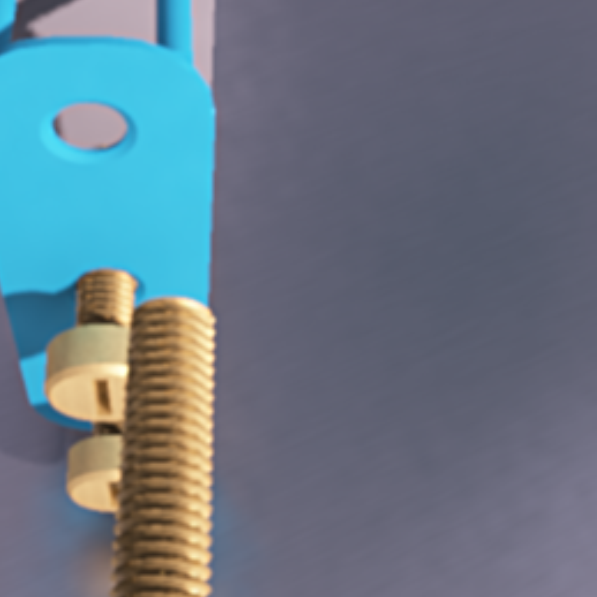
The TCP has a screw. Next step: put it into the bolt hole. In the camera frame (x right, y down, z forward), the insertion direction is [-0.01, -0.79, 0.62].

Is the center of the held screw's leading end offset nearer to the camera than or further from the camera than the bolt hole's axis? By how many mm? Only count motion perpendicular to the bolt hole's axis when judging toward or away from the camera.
Nearer, 7 mm
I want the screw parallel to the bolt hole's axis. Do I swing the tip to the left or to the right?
Left
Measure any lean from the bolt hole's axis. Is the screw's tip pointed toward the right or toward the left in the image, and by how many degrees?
Toward the right, 2.7°
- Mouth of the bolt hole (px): x=88, y=133
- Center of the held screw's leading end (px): x=171, y=317
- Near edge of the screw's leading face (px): x=173, y=295
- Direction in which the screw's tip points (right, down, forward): [0.03, -0.79, 0.62]
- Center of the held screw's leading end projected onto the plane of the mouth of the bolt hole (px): x=168, y=101
